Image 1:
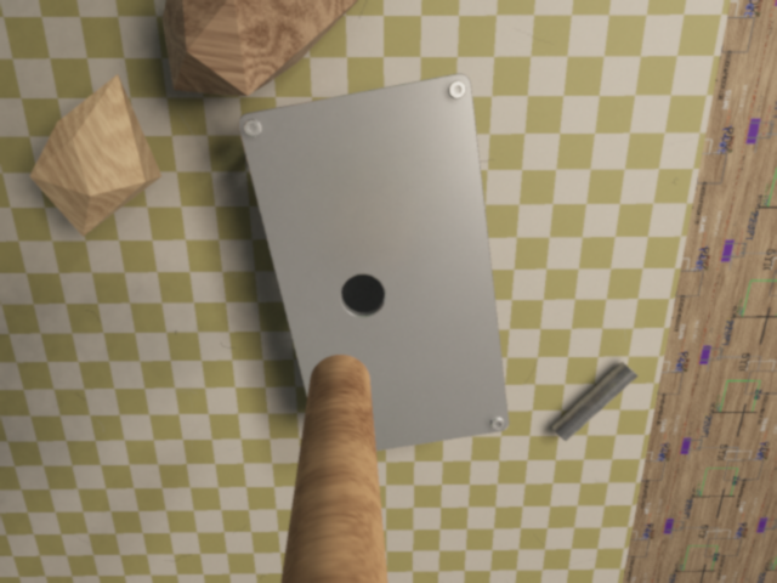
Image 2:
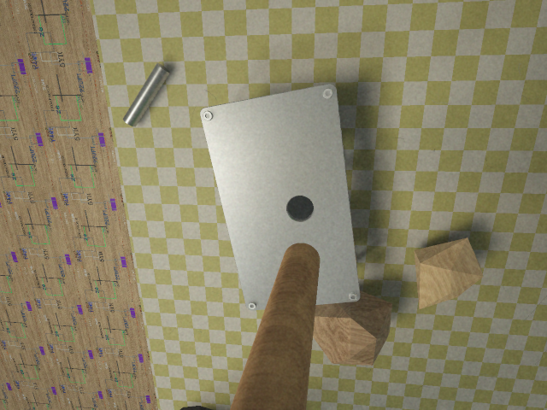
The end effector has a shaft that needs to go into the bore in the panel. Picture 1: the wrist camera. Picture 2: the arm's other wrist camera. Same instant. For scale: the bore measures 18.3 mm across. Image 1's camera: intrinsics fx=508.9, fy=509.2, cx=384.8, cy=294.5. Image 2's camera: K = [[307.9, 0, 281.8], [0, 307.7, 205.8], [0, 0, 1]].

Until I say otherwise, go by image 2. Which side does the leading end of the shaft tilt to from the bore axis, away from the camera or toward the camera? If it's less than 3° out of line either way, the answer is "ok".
ok
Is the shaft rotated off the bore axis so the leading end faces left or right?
Right
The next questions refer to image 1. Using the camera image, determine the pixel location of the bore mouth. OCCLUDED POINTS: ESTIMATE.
(362, 295)
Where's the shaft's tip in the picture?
(340, 381)
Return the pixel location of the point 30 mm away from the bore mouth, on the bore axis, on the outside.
(360, 322)
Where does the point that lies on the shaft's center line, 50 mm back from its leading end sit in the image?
(336, 513)
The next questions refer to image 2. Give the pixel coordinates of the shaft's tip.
(301, 259)
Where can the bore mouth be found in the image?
(300, 208)
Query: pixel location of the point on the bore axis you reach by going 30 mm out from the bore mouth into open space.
(298, 224)
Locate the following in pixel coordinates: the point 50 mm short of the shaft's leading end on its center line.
(285, 335)
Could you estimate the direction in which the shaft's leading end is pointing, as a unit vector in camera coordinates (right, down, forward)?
[0.16, -0.29, 0.94]
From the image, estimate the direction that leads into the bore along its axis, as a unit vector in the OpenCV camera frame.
[0.10, -0.30, 0.95]
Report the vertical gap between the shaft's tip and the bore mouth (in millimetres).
74.3 mm
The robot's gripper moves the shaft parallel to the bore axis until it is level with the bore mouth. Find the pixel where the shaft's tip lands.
(306, 208)
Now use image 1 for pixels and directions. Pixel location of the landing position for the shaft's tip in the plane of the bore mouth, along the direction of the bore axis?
(353, 295)
